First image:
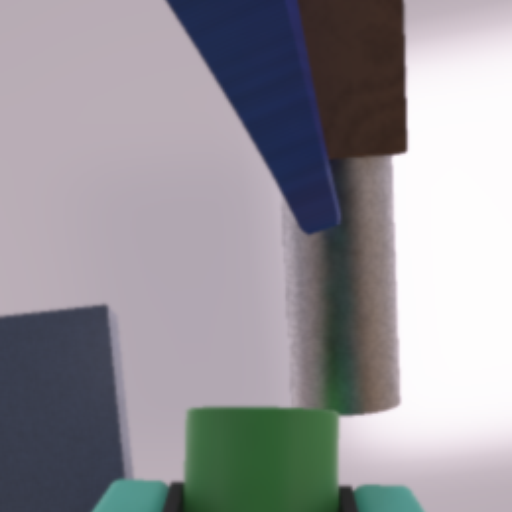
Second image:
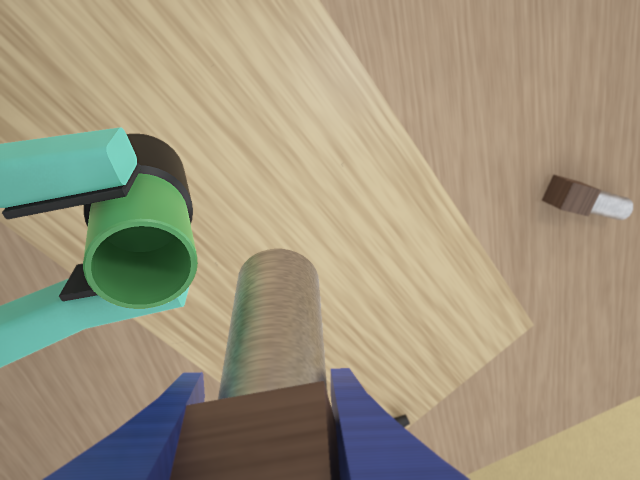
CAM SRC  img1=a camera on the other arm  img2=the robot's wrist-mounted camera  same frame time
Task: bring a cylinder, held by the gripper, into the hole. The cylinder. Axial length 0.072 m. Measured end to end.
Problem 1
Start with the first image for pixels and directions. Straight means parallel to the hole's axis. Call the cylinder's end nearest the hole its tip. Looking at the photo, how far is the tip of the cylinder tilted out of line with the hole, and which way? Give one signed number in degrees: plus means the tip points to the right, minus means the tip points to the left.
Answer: 4°
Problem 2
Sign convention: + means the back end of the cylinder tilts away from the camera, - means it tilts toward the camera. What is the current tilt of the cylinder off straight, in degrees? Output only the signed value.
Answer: -15
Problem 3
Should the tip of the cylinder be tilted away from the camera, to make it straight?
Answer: No
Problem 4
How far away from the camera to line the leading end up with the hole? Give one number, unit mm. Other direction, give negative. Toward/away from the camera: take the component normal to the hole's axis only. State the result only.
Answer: -27.0
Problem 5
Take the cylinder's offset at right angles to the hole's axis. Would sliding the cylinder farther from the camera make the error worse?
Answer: Yes
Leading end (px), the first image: (346, 404)
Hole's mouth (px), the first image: (262, 410)
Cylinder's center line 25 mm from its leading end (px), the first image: (340, 261)
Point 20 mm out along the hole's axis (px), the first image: (265, 279)
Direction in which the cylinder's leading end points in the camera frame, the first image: [0.06, 0.98, 0.19]
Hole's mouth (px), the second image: (142, 267)
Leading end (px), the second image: (278, 282)
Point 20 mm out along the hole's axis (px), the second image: (145, 328)
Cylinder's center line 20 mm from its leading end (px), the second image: (275, 341)
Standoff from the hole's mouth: 2.7 mm
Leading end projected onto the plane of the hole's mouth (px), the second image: (275, 276)
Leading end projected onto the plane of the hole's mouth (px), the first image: (346, 419)
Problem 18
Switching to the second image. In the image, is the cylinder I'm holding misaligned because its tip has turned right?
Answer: Yes
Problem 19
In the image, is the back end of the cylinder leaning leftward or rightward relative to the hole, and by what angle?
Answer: Leftward, 15°
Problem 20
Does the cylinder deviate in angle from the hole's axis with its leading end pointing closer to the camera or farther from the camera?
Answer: Farther
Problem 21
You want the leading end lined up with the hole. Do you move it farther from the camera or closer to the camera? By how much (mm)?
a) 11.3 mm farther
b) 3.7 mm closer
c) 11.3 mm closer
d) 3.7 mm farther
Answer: c
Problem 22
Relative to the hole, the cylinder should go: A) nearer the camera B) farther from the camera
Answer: A
